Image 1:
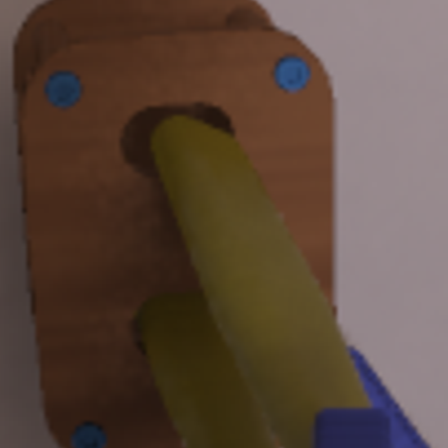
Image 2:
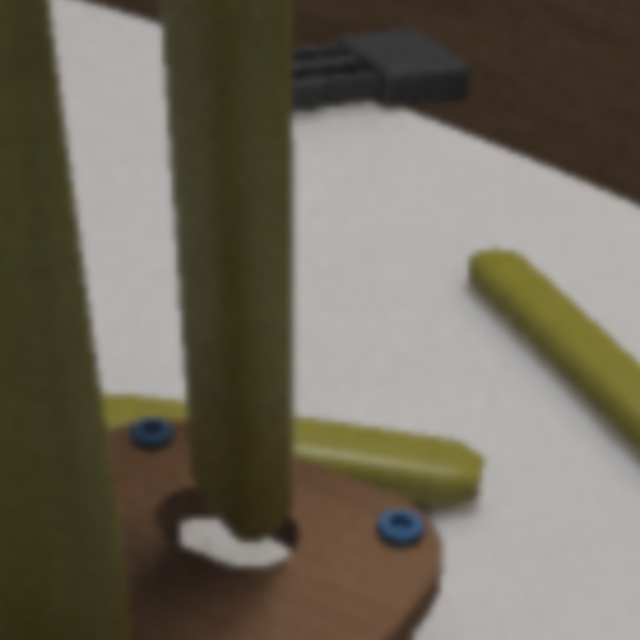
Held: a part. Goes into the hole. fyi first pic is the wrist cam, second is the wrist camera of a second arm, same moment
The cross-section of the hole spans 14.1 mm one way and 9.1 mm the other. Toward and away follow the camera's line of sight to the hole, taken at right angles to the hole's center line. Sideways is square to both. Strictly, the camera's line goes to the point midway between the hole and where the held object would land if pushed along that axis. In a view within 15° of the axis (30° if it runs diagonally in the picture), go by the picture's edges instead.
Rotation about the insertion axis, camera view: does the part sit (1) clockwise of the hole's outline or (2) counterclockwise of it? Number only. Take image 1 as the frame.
1

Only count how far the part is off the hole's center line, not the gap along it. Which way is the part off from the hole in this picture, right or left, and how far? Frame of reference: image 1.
Right, 2 mm

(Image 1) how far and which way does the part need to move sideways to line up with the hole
2 mm left

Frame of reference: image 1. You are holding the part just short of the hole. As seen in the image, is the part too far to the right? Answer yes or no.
Yes

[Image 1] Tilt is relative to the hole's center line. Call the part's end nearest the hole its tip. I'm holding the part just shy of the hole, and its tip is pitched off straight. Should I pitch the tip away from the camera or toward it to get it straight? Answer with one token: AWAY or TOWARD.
AWAY

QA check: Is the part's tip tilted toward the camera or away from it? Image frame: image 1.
The tip is tilted 3° toward the camera.

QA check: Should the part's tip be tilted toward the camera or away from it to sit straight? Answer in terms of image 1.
The tip should be tilted 3° away from the camera.
